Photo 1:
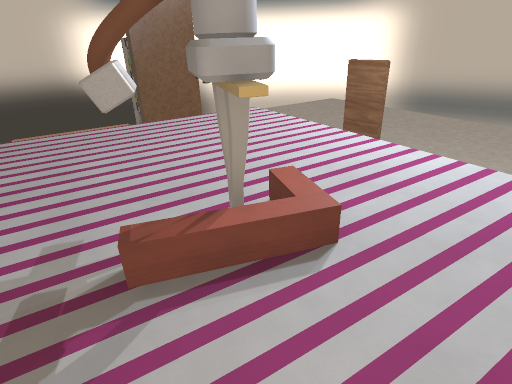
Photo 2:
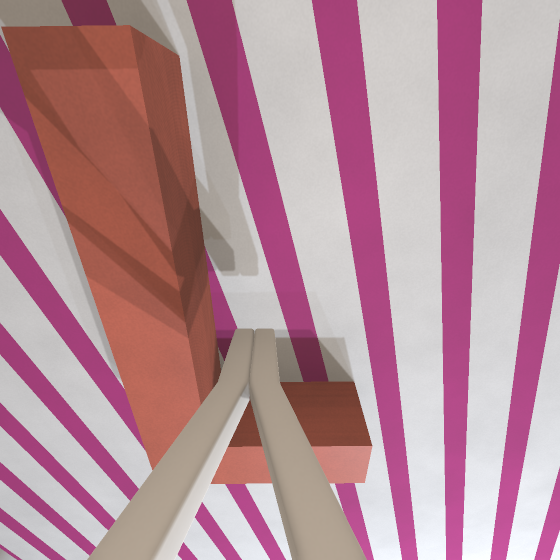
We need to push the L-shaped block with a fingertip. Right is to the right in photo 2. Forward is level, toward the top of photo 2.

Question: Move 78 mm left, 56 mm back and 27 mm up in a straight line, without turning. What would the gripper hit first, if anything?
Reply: The L-shaped block
